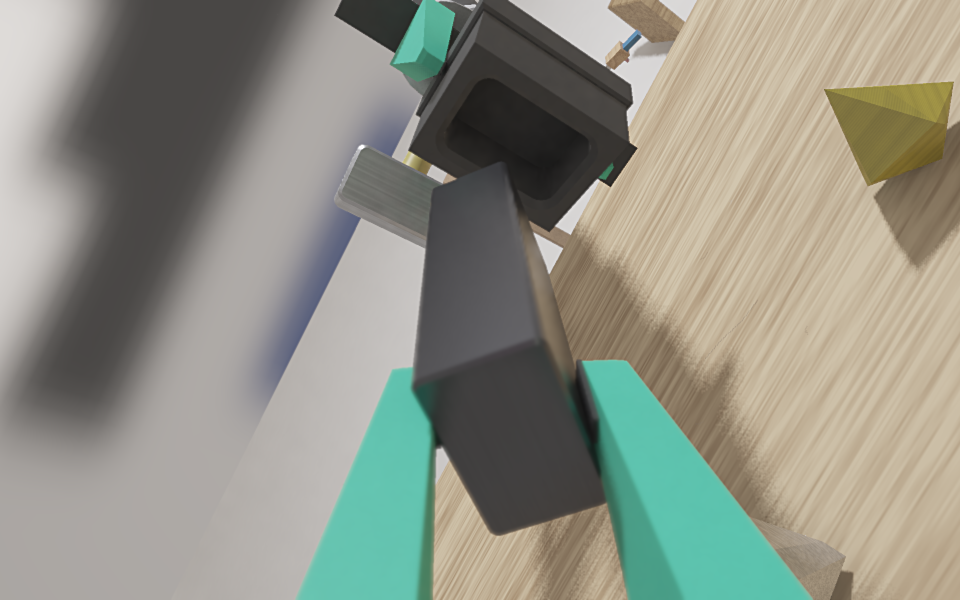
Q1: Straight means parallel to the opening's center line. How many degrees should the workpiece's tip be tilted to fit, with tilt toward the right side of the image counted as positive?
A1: 6.5°

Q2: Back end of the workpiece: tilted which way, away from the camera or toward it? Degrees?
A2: Toward the camera, 16.0°

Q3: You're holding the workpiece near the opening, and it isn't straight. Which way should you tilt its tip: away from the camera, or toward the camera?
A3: toward

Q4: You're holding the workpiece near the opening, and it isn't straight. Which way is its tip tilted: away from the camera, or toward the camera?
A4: away

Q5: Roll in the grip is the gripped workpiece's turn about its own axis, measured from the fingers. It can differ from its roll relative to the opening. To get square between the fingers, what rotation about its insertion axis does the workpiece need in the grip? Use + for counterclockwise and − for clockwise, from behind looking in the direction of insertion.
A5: -20.5°

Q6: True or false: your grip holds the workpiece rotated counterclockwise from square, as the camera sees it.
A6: True

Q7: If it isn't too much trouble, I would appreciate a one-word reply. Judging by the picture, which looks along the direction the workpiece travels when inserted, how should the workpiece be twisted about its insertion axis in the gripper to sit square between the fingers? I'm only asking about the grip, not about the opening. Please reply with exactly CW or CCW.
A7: CW

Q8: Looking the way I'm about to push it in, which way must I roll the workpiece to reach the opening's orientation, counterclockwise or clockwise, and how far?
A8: Counterclockwise, 36.5°.

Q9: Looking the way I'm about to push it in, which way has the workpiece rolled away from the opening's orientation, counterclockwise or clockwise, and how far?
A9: Clockwise, 36.5°.

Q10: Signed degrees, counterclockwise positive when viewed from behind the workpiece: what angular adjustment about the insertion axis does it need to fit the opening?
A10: +36.5

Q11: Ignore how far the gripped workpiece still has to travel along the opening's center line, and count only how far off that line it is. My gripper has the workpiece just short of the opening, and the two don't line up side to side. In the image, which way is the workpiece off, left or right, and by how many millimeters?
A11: Left, 3 mm

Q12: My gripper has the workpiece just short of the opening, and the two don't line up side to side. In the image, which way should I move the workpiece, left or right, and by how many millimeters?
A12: Right, 3 mm

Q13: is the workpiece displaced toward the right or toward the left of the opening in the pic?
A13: toward the left

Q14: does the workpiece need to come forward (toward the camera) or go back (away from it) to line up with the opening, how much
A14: forward, 3 mm
